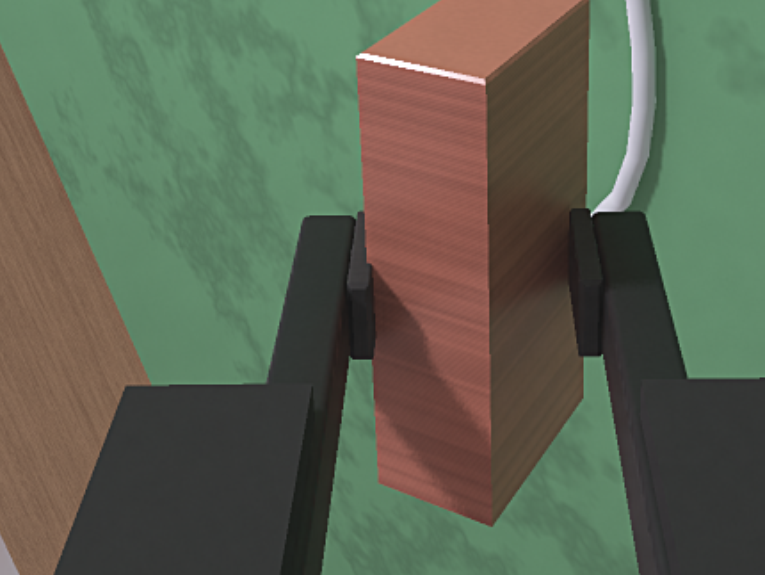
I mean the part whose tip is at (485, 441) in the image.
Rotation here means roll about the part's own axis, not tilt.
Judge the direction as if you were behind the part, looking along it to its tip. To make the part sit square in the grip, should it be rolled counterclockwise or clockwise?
Counterclockwise
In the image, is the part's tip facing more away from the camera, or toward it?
Away
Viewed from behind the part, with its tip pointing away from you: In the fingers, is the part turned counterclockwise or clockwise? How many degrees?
29° clockwise
